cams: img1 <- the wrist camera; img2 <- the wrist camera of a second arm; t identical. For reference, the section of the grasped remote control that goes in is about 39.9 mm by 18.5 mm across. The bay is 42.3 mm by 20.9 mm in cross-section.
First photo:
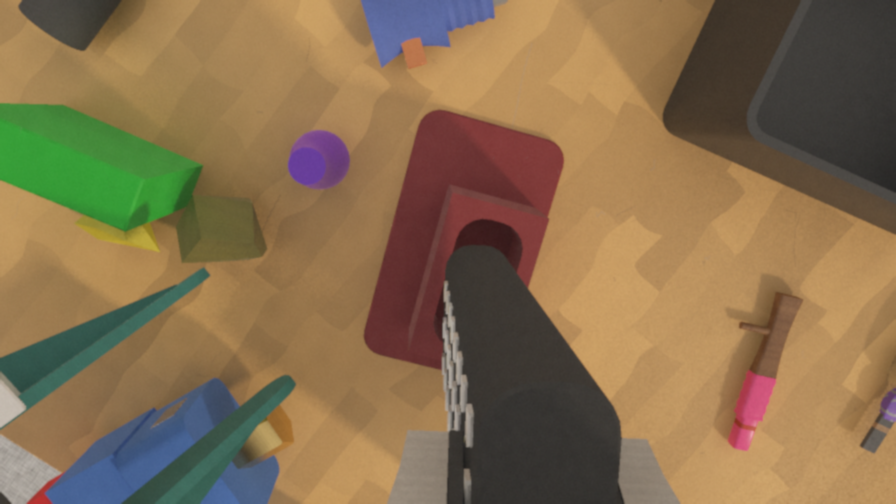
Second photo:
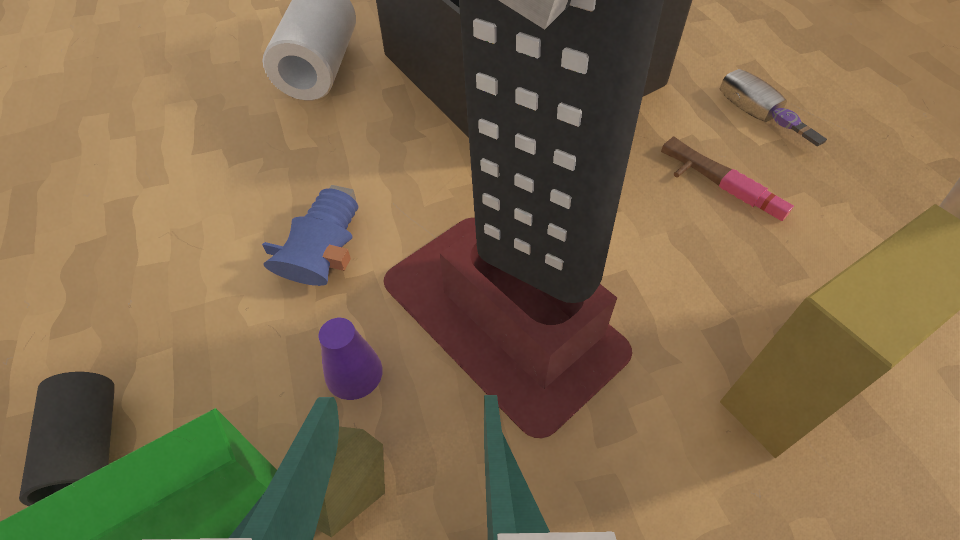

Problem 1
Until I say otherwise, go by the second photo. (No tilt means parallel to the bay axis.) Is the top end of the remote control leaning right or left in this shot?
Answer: Left.
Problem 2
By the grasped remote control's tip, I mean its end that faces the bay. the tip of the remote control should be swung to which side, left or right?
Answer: left
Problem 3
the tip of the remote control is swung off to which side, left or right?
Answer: right
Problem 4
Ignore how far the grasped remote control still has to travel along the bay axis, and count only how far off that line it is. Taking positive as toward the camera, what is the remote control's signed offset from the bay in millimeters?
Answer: +3 mm
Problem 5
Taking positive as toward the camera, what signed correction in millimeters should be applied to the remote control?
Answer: -3 mm
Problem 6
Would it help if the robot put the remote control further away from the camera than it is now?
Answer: Yes
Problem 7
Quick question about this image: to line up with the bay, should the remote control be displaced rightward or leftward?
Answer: It should be displaced leftward.
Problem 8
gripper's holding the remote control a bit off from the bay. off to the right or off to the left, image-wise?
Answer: to the right
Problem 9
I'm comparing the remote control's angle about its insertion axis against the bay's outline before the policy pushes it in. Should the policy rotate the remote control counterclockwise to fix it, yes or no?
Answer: No.
